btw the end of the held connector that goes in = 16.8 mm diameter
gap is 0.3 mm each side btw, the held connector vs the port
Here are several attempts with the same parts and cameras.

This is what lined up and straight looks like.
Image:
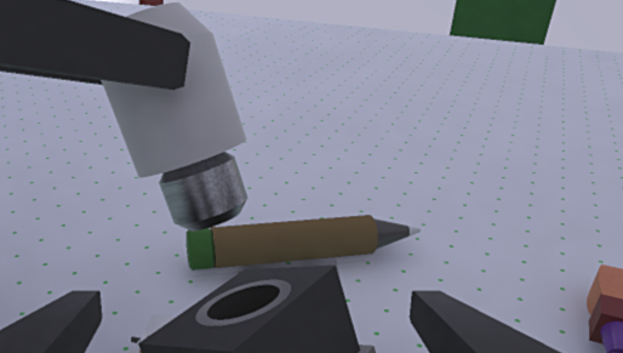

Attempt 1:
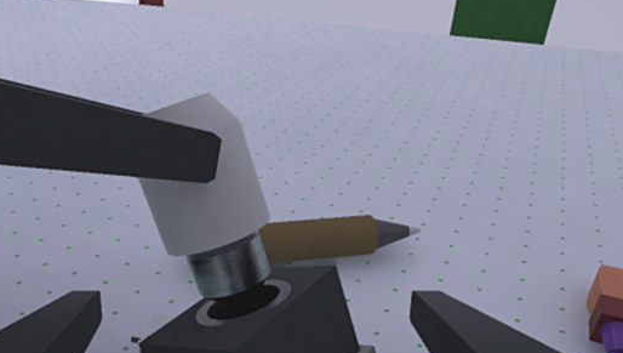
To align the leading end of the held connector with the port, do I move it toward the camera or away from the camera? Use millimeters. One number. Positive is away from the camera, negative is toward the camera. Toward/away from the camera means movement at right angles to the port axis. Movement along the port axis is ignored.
0
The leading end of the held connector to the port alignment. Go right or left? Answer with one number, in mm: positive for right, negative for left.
0
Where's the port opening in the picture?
(243, 301)
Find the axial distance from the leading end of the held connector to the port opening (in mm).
3 mm

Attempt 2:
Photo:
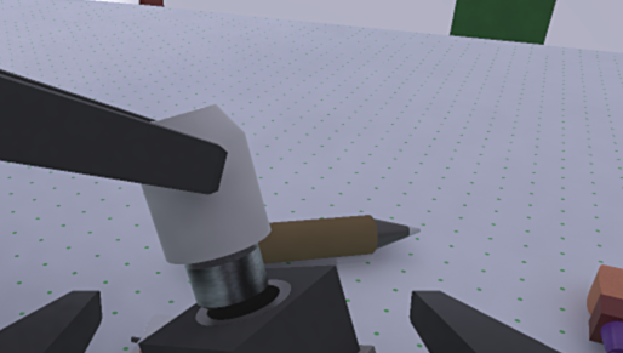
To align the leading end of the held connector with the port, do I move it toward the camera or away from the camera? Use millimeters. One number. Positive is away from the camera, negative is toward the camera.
0
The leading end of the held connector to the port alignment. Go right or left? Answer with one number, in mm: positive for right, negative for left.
2
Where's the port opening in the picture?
(243, 301)
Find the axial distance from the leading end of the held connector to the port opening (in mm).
1 mm

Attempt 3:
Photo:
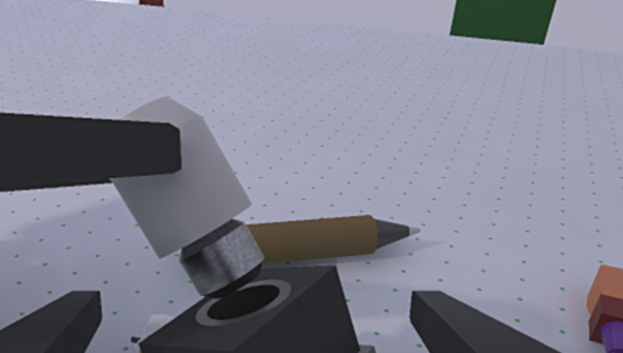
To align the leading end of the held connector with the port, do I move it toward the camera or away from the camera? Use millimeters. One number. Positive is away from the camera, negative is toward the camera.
0
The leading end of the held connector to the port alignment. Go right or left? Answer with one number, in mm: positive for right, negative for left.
0
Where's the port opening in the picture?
(243, 301)
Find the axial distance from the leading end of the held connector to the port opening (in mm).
4 mm

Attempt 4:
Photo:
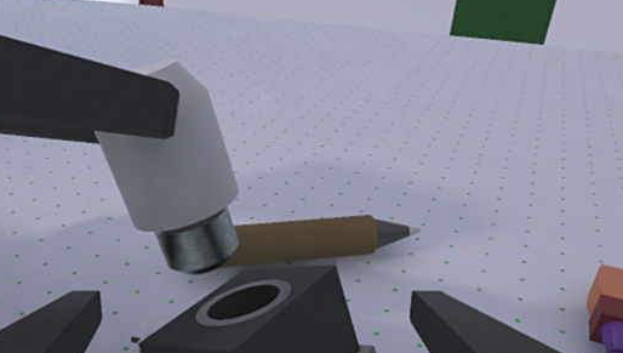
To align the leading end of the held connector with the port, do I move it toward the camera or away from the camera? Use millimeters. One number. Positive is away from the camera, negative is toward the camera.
-3
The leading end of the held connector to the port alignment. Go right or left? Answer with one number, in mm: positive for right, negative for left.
5
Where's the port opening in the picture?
(243, 301)
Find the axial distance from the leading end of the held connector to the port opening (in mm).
11 mm

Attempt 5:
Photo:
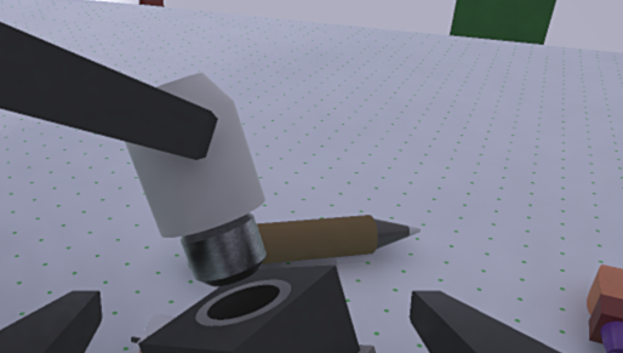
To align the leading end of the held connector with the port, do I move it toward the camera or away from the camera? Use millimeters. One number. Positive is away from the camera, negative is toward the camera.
0
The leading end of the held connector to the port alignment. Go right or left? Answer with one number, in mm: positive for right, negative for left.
0
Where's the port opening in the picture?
(243, 301)
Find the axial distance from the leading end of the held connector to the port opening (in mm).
7 mm

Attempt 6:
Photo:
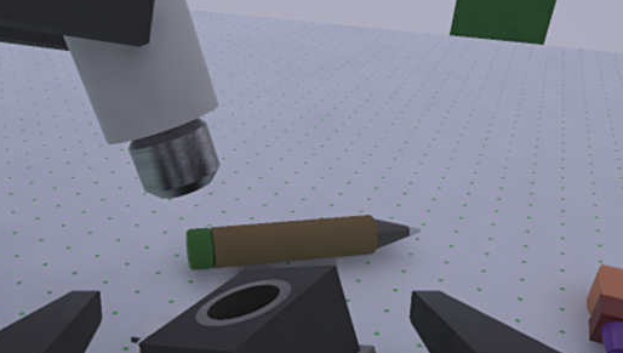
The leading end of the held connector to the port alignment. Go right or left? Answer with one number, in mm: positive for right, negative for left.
3
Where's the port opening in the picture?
(243, 301)
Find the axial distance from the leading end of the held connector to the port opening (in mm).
28 mm

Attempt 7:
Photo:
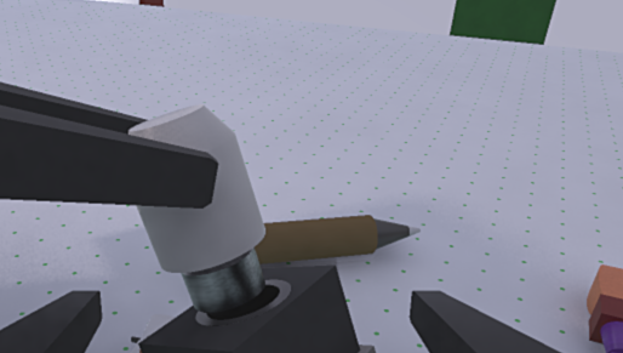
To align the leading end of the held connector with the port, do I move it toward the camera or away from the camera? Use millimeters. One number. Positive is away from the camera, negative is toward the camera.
1
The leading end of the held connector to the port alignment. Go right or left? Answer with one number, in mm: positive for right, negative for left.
2
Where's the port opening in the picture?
(243, 301)
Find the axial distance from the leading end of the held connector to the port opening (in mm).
1 mm
